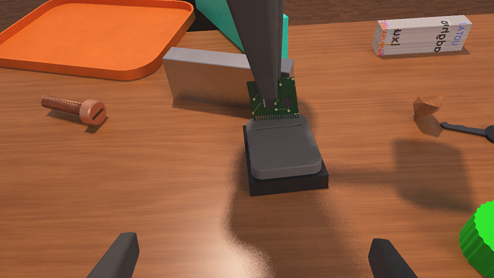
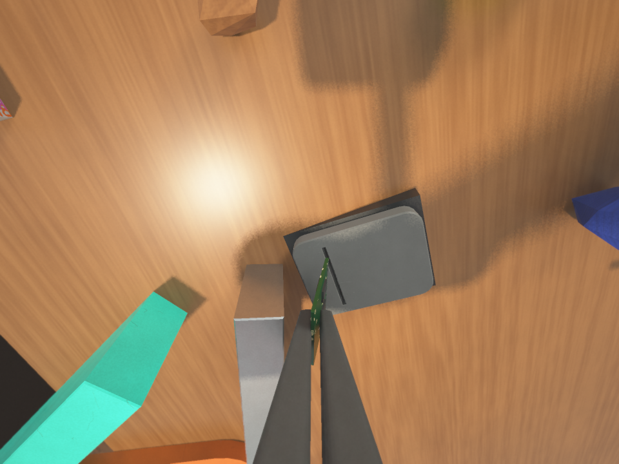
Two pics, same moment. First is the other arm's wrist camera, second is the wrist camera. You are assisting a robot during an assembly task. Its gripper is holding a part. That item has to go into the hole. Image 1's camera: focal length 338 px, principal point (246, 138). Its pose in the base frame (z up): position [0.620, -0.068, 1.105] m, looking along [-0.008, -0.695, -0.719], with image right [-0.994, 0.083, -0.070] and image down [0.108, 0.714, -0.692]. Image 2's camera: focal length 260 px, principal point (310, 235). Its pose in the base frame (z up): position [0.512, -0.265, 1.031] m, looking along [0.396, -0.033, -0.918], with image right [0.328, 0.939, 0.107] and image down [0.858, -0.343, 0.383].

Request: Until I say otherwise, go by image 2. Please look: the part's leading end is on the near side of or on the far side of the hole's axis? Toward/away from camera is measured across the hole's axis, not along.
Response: Far side
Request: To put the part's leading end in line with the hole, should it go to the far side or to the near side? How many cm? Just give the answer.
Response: 0.14 cm to the near side
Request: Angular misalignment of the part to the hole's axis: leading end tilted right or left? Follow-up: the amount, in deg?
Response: 11.1 degrees right
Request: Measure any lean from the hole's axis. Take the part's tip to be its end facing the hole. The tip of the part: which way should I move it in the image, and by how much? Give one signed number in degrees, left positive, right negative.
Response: 11.1°
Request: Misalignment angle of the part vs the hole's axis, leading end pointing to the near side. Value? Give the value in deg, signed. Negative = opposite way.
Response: 8.6
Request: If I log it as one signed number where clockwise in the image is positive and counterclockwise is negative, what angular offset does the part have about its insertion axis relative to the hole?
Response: 20.5°
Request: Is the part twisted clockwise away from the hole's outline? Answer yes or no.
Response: Yes
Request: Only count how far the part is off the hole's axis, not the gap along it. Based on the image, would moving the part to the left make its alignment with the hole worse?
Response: Yes
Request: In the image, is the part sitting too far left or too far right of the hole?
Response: Left
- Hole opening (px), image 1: (277, 127)
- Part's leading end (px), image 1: (276, 118)
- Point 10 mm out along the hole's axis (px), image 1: (277, 116)
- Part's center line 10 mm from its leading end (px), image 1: (274, 107)
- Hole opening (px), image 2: (334, 278)
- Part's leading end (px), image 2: (325, 285)
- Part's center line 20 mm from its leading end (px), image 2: (318, 316)
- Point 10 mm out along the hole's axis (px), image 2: (335, 289)
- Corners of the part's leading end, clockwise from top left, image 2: (325, 257), (328, 257), (325, 309), (323, 309)
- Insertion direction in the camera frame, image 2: [0.04, -0.43, 0.90]
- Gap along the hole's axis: 0.46 cm
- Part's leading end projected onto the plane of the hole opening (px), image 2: (325, 280)
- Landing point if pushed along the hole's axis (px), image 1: (276, 123)
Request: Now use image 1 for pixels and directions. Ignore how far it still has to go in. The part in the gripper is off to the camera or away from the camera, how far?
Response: Away from the camera, 5.0 mm.
